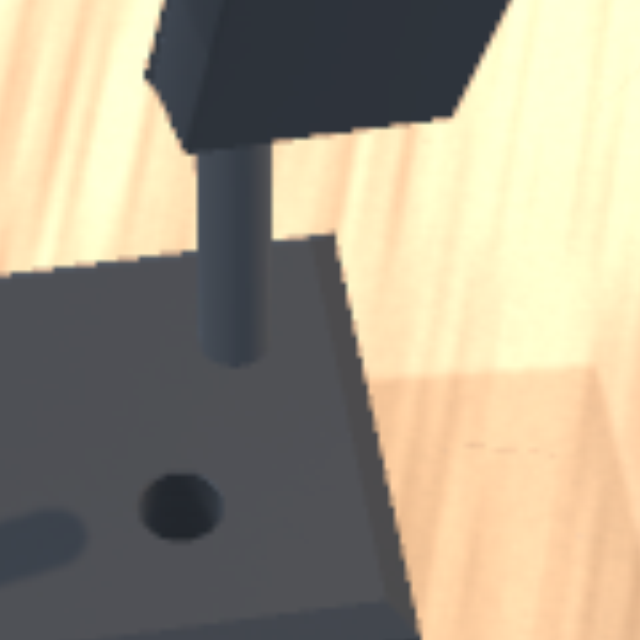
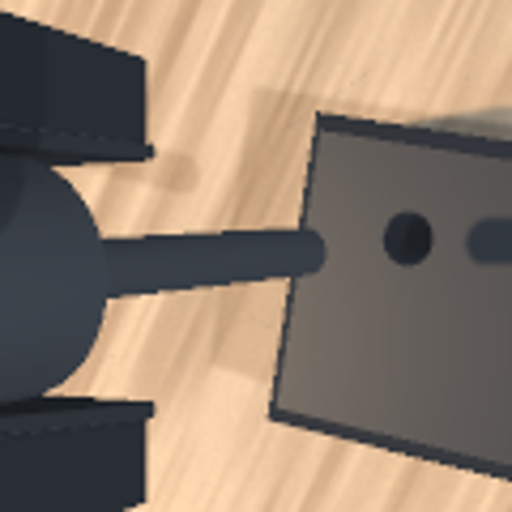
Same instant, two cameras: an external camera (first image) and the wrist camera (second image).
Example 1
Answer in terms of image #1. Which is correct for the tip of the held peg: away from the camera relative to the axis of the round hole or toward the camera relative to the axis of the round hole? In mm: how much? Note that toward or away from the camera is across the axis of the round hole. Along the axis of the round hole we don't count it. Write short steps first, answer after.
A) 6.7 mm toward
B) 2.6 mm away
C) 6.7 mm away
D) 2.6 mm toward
Image #1: tip at (235, 339), round hole at (180, 506)
Image #2: tip at (304, 251), round hole at (407, 238)
Let g be the gap along the axis, d the offset away from image #1's camera, and s the offset to the right in image #1
s ≈ 3.3 mm
In image #1 it looks 9.7 mm out along the axis: 0.59 g + 0.81 d - 0.01 s = 9.7
In image #2 it looks 1.7 mm across the axis (down is positive): 0.97 d - 0.25 s = 1.7
Solving: g = 12.9 mm, d = 2.6 mm
Final answer: B
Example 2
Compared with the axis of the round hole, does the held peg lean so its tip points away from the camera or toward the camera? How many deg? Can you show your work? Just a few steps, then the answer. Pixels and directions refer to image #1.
If it were straight, the held peg would be seen about 37° from end-on
It's seen about 41° from end-on
Its back end leans 41 - 37 = 4° away from the camera, so its tip points toward the camera
Final answer: Toward, 4 deg
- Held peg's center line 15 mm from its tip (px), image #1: (233, 166)
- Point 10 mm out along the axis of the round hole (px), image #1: (179, 406)
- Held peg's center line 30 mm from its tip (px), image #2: (87, 270)
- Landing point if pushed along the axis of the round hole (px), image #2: (369, 254)
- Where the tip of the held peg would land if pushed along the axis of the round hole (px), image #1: (235, 470)
